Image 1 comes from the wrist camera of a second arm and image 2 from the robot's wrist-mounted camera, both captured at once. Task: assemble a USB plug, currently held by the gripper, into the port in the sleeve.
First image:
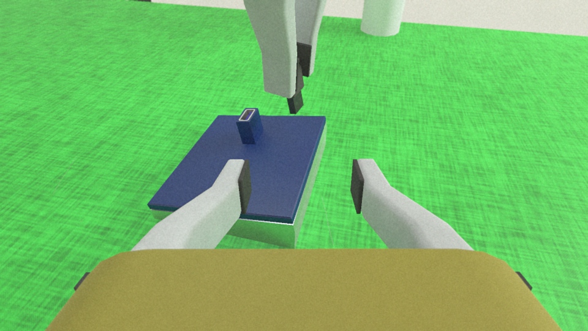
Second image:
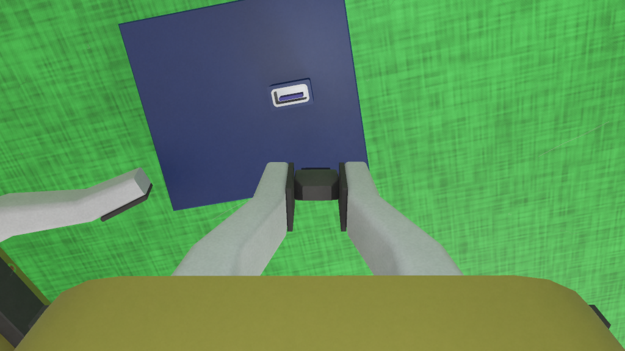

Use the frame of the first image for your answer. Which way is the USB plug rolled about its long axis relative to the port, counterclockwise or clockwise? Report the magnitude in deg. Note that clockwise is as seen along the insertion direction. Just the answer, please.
10° clockwise
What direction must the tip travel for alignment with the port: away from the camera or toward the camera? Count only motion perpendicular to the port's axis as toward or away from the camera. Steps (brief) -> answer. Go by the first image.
Tip at (297, 109), port at (247, 114)
Gap along the axis ≈ 1.4 mm
Pushed straight in, it lands at (297, 111)
Its miss has a component of 7.1 px toward the camera
Scale that way ≈ 0.77 px/mm
Offset = 7.1 / 0.77 = 9.2 mm
So: Away
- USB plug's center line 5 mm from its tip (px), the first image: (295, 102)
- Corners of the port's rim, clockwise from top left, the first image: (246, 109), (254, 109), (247, 120), (239, 120)
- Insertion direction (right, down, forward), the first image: [0.14, 0.75, 0.64]
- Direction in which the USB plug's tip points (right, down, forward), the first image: [0.17, 0.77, 0.61]
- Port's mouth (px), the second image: (290, 95)
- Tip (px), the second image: (315, 172)
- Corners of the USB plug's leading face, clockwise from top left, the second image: (301, 167), (330, 167), (330, 177), (301, 178)
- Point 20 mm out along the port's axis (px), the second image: (286, 100)
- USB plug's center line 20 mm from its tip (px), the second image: (316, 185)
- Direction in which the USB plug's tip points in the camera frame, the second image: [-0.01, -0.23, 0.97]
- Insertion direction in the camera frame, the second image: [0.01, -0.28, 0.96]
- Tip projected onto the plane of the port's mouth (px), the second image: (315, 171)
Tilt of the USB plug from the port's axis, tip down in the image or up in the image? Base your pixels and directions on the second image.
Down
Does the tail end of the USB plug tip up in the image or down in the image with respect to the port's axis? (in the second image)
Up
